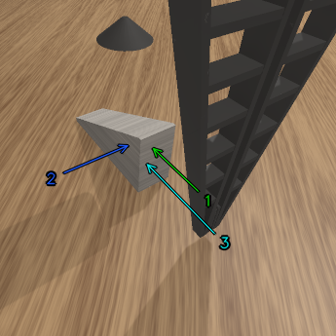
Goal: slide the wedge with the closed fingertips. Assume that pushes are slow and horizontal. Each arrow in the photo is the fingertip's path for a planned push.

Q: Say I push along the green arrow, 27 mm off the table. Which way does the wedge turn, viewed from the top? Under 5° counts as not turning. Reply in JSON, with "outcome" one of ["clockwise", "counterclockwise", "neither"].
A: {"outcome": "neither"}
